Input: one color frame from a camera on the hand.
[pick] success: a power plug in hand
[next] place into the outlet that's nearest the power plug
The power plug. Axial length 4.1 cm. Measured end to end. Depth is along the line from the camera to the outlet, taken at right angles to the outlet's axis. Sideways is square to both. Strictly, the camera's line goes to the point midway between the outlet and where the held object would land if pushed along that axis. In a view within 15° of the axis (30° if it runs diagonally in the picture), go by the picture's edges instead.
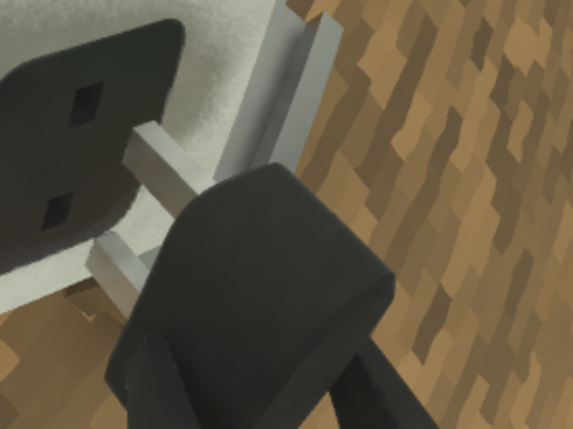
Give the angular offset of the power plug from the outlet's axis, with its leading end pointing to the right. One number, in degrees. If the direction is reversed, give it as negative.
0
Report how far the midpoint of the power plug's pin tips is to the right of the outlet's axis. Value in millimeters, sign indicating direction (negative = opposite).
+1.6
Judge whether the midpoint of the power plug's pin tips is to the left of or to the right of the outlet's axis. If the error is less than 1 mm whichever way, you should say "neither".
Right
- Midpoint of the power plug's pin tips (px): [116, 195]
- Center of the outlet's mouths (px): [71, 161]
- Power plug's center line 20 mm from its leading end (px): [199, 290]
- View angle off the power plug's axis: 62°
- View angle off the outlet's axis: 58°
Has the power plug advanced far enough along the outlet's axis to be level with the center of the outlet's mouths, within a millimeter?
No
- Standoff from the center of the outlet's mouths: 9.1 mm
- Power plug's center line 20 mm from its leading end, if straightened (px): [199, 290]
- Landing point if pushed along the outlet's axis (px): [81, 157]
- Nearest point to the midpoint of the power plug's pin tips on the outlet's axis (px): [105, 200]
